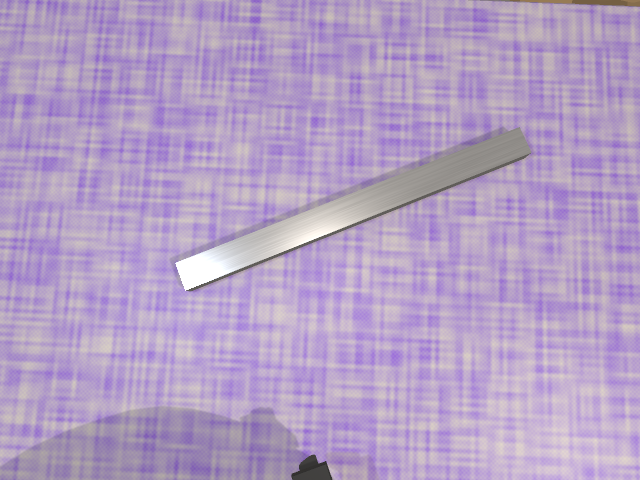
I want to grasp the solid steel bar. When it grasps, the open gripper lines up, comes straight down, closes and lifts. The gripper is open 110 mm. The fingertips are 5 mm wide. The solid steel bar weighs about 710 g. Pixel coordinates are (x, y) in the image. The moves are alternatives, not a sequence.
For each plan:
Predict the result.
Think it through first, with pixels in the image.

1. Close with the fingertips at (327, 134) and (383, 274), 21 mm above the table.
Way in: clear.
Between the pads: nothing. They close 5 mm short of it.
Answer: The fingers miss it, and close on air.

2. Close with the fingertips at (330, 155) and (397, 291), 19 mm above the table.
Way in: clear.
Between the pads: nothing. They close 4 mm short of it.
Answer: The fingers miss it, and close on air.

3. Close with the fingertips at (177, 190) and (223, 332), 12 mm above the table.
Way in: clear.
The fingers overlap it by 4 mm from their tips.
Width at the pads: 20 mm
Once gripped, the pads press on it head-on.
Weight: about 710 g
Center of mass: (355, 209), 120 mm horizontally from the middle of where it's gripped
That's more twist than the pads can resist.
Answer: It swings in the fingers, since they grip too far from its center of mass.

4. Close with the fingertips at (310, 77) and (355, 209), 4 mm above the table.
Way in: a finger hits the solid steel bar at (359, 207).
Answer: A finger hits the solid steel bar on the way in.

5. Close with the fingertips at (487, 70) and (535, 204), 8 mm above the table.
Way in: clear.
The fingers overlap it by 7 mm from their tips.
Width at the pads: 21 mm
Once gripped, the pads press on it about 5° from head-on.
Weight: about 710 g
Center of mass: (355, 209), 130 mm horizontally from the middle of where it's gripped
That's more twist than the pads can resist.
Answer: It swings in the fingers, since they grip too far from its center of mass.

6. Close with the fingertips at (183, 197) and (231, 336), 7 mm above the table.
Way in: clear.
The fingers overlap it by 9 mm from their tips.
Width at the pads: 20 mm
Once gripped, the pads press on it head-on.
Weight: about 710 g
Center of mass: (355, 209), 117 mm horizontally from the middle of where it's gripped
That's more twist than the pads can resist.
Answer: It swings in the fingers, since they grip too far from its center of mass.
